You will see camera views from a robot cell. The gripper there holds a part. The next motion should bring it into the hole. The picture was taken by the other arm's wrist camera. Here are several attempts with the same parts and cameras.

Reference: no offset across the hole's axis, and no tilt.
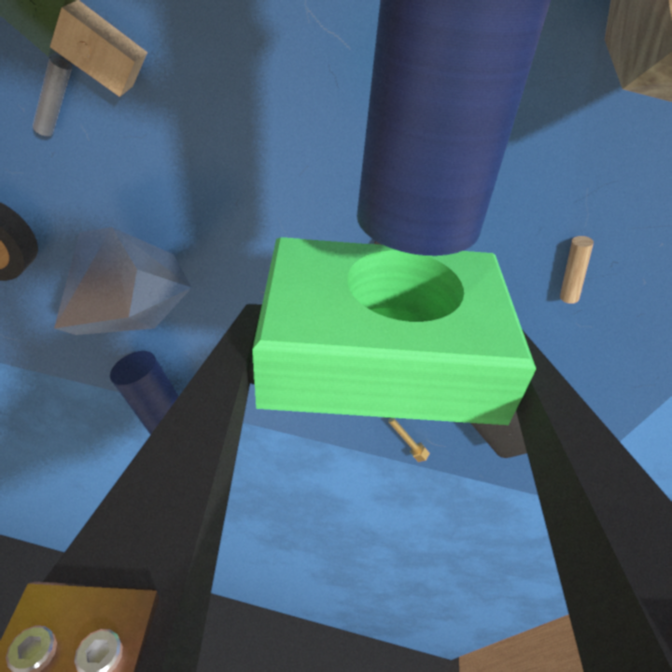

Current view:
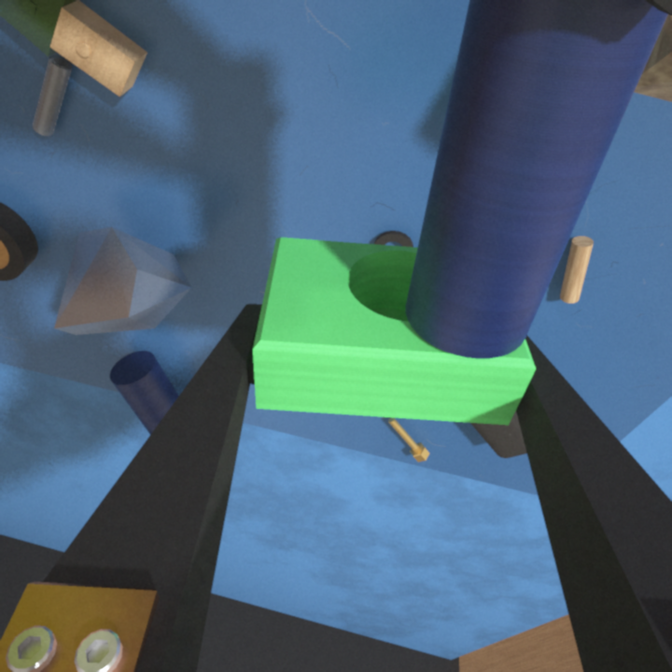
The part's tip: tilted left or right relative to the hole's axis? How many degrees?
0°
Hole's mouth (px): (405, 283)
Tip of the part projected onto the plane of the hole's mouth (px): (464, 319)
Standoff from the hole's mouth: 1.1 mm

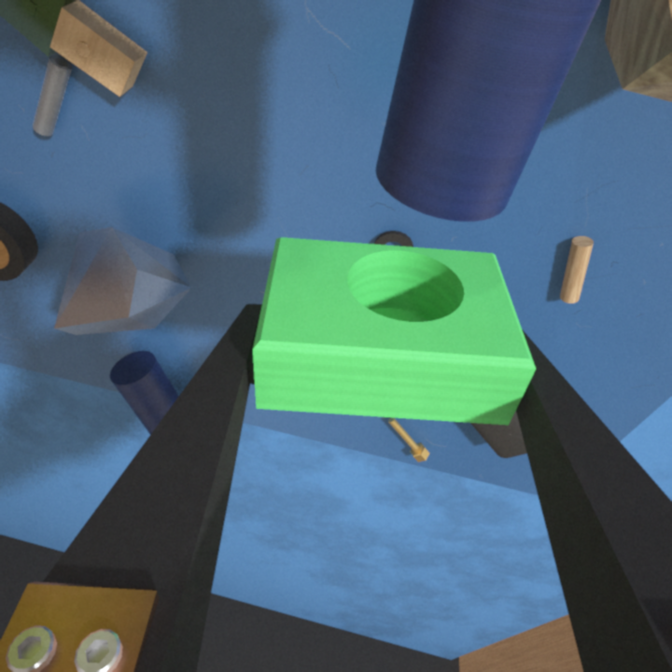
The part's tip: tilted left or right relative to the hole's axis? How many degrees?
6° left
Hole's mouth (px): (405, 283)
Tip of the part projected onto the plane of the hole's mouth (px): (417, 292)
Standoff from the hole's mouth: 29.1 mm

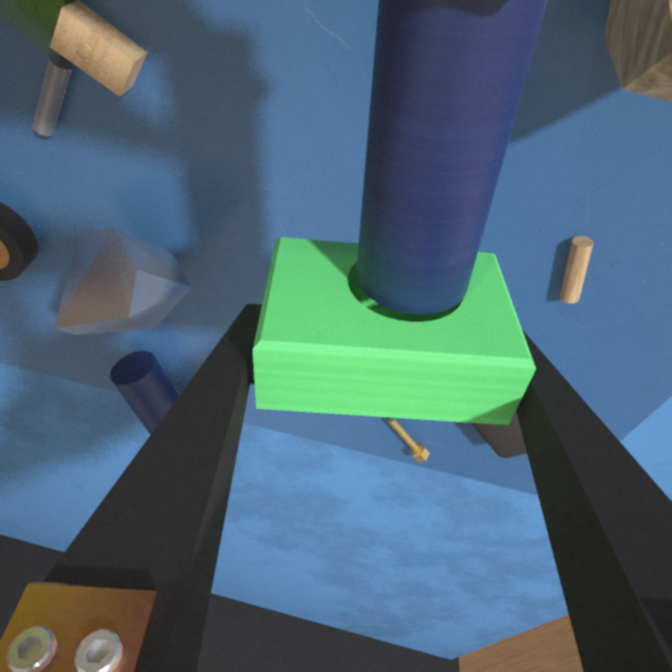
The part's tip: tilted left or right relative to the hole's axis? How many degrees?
1° right
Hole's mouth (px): (405, 283)
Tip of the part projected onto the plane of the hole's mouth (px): (411, 280)
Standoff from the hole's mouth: 1.0 mm

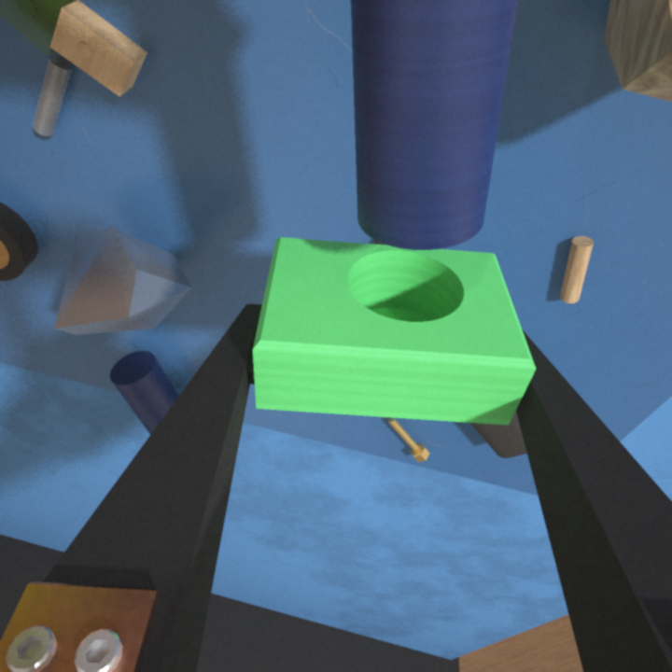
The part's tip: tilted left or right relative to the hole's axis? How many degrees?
7° right
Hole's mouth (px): (405, 283)
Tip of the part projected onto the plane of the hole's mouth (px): (406, 283)
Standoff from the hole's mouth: 18.8 mm

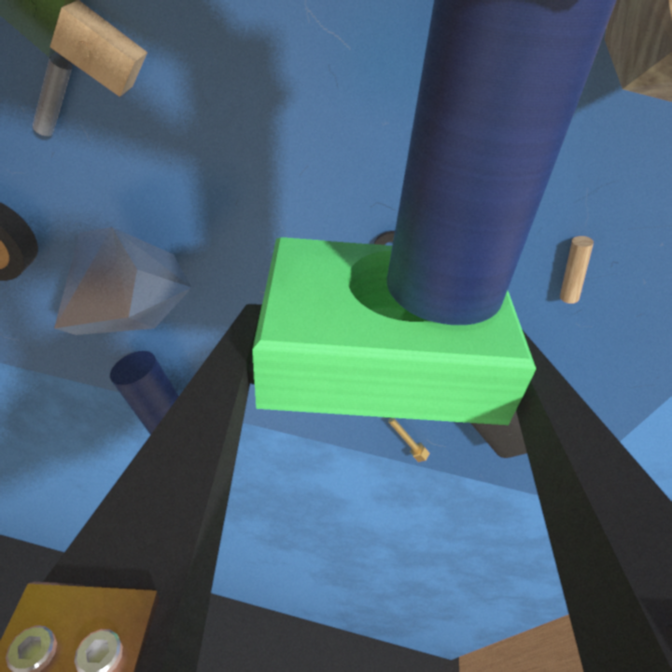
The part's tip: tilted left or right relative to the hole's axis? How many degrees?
0°
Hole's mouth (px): (405, 283)
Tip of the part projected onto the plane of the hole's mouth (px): (442, 295)
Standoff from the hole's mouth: 2.8 mm

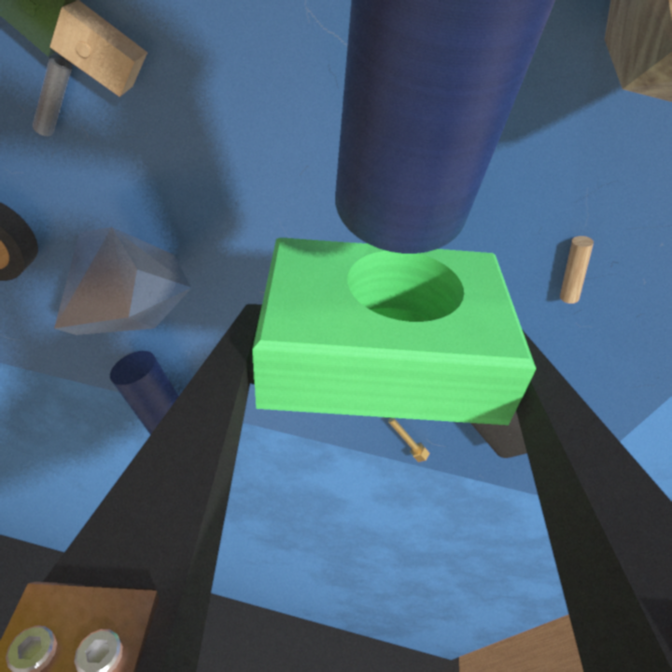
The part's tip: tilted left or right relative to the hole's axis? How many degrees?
3° left
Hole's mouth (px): (405, 283)
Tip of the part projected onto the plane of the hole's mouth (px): (385, 293)
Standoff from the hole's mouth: 24.4 mm

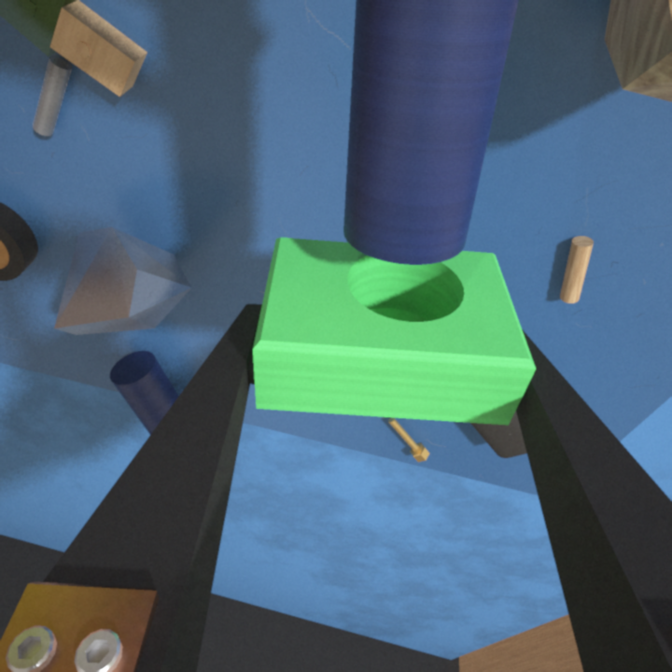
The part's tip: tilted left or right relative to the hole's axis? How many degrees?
3° right
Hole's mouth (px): (405, 283)
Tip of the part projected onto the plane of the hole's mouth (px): (395, 283)
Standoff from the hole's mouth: 14.1 mm
